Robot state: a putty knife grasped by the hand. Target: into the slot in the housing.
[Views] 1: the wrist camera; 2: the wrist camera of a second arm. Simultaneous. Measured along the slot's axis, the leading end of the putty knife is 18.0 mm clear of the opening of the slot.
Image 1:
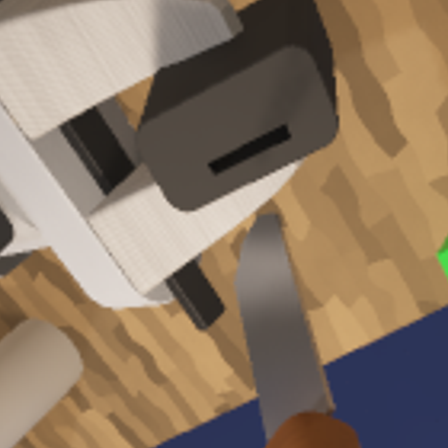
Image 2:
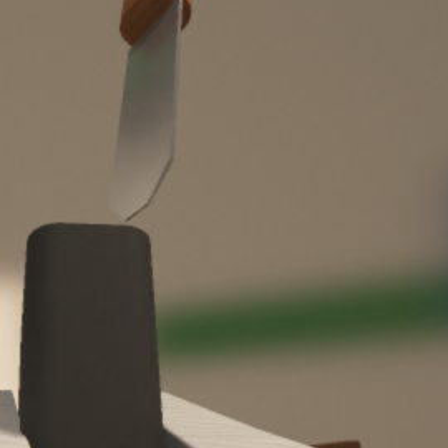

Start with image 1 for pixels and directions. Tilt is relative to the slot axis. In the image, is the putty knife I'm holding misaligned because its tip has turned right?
No

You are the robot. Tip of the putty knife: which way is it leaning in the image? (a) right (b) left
b

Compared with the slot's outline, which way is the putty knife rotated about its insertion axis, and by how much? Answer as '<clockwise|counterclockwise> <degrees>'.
counterclockwise 33

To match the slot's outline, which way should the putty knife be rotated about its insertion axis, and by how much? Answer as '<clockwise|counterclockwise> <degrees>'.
clockwise 33

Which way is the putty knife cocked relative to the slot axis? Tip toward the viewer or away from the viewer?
Toward

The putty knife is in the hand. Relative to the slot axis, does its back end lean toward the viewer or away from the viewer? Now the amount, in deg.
3 degrees away

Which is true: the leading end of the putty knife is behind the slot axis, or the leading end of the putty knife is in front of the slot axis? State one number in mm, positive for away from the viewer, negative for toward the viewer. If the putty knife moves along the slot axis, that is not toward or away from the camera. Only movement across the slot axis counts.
+8.5

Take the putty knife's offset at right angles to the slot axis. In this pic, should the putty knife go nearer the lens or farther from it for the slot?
Nearer
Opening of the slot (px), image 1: [249, 150]
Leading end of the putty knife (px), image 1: [251, 229]
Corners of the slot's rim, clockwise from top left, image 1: [207, 163], [285, 123], [291, 137], [214, 176]
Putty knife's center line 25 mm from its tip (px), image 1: [267, 298]
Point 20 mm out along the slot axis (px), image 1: [245, 190]
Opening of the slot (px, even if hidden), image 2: [95, 297]
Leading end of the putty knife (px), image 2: [136, 212]
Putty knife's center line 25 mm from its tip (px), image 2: [144, 131]
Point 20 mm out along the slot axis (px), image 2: [93, 213]
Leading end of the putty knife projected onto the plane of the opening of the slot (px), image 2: [141, 290]
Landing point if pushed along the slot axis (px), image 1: [253, 192]

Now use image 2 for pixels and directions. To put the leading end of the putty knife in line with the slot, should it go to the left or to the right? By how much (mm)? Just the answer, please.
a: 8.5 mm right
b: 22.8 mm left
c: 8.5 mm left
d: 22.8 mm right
c

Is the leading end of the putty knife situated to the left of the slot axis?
No
